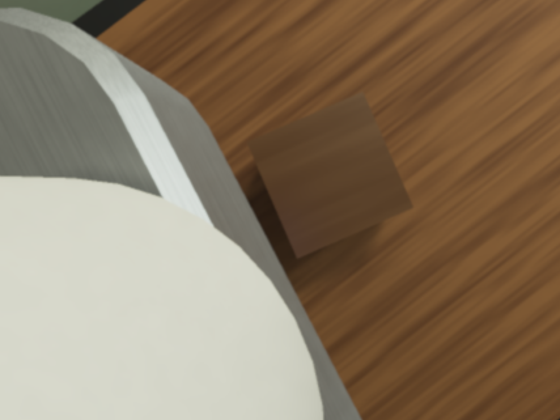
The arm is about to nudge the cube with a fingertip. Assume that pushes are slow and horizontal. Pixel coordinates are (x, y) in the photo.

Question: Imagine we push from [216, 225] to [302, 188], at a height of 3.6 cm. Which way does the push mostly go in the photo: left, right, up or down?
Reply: right

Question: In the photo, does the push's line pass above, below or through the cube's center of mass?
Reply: Through it

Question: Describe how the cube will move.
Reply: It slides along with almost no turn.
